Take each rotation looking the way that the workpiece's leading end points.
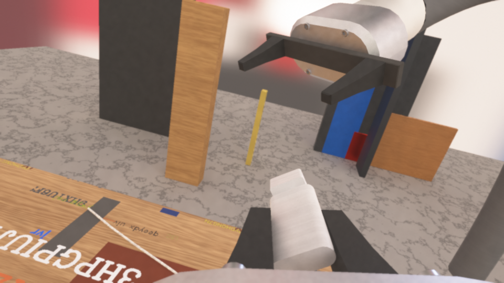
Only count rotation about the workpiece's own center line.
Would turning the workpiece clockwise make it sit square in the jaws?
Yes
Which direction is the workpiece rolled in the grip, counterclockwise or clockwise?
Counterclockwise
